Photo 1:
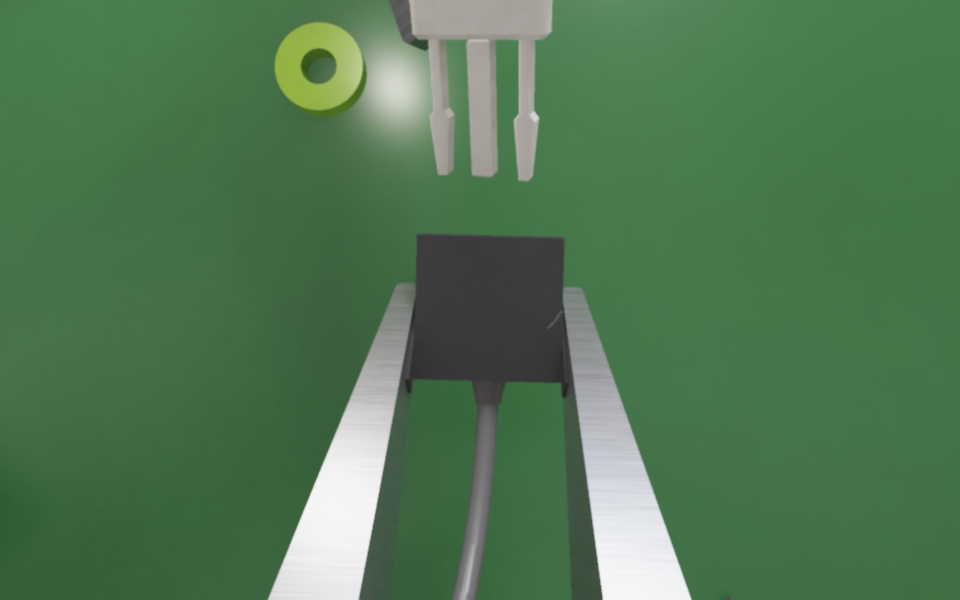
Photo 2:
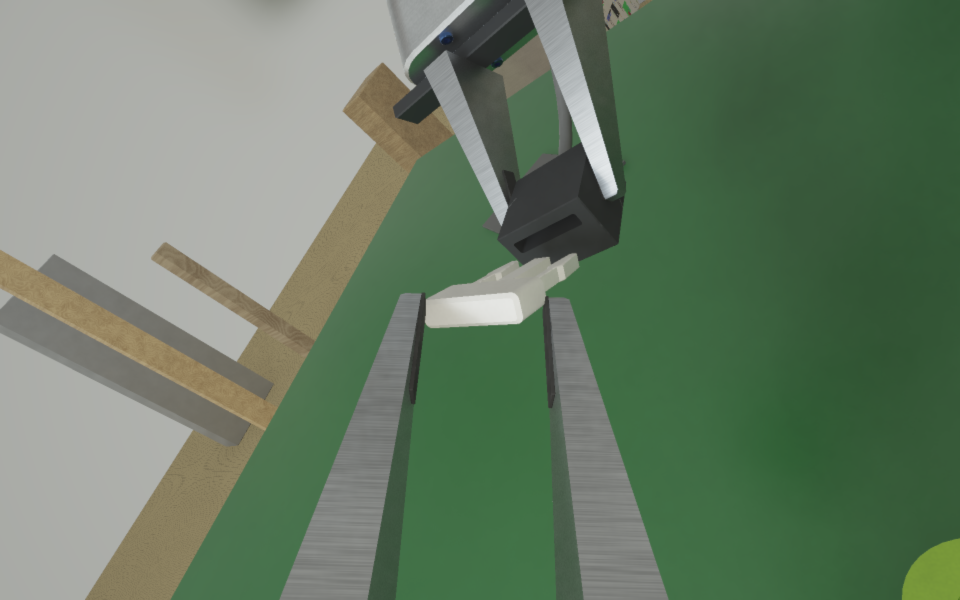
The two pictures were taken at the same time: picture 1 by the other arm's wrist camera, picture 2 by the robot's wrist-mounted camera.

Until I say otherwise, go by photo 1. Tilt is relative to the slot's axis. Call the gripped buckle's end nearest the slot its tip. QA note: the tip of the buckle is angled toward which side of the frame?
Right
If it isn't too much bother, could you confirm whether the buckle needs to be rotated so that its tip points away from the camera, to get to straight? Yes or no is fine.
No
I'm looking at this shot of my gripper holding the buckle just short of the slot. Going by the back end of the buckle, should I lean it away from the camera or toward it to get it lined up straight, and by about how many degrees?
Away from the camera, 31°
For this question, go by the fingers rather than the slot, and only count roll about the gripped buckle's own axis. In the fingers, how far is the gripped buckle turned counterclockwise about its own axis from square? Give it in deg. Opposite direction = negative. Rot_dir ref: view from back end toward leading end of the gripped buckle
17
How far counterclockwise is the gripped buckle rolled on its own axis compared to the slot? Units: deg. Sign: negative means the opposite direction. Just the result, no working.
-17
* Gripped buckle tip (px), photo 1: (484, 174)
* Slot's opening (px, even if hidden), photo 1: (492, 238)
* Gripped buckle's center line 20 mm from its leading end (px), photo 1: (482, 82)
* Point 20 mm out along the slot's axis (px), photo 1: (494, 151)
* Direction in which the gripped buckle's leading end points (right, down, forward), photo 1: [0.03, 0.85, 0.52]
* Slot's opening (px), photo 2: (546, 234)
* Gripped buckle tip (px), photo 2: (544, 264)
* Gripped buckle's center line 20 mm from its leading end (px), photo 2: (512, 284)
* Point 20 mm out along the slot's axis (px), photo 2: (535, 279)
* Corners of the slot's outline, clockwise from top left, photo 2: (512, 244), (573, 213), (583, 223), (522, 253)
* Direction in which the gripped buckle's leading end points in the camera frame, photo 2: [0.51, -0.33, 0.80]
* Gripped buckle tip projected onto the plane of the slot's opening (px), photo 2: (552, 231)
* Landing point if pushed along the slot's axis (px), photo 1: (483, 238)
